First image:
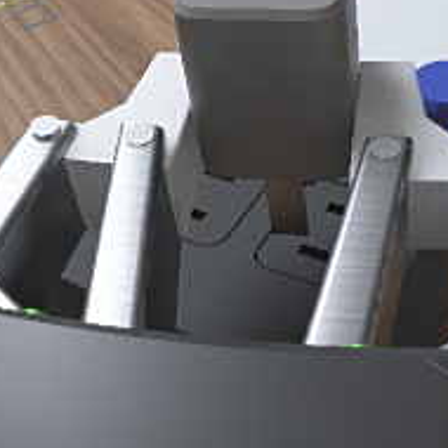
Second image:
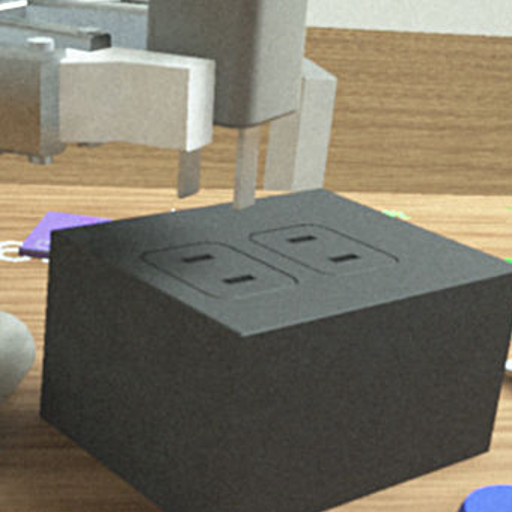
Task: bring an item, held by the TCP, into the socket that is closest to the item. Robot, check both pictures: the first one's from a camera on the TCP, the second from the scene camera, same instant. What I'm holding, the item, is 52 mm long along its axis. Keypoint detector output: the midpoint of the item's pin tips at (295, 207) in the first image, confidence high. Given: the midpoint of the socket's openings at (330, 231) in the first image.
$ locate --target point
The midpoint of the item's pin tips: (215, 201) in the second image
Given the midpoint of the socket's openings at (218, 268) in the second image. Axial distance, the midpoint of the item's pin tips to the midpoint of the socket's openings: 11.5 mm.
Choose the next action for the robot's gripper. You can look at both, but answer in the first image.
Swing the item's upper end 2 deg further from the camera, pivoting on its leading end. Turn it 20 deg clockwise, as seen from its upper end. Move the item 6 mm to the right and 4 mm further from the camera. Then slide it straight in.
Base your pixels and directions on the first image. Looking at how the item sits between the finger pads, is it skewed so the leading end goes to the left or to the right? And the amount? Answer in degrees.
1 deg right
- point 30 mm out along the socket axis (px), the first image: (319, 113)
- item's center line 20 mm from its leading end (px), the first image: (284, 127)
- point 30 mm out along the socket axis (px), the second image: (234, 120)
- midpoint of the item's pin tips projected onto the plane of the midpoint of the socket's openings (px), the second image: (209, 255)
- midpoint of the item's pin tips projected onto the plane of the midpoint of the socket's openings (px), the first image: (300, 249)
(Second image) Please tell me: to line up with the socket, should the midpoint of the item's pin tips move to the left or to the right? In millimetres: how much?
2 mm right
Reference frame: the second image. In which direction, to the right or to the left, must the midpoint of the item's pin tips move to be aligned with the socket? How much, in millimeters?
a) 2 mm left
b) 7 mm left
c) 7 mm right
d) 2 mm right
d
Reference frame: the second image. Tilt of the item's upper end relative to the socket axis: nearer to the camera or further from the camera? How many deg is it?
1 deg further
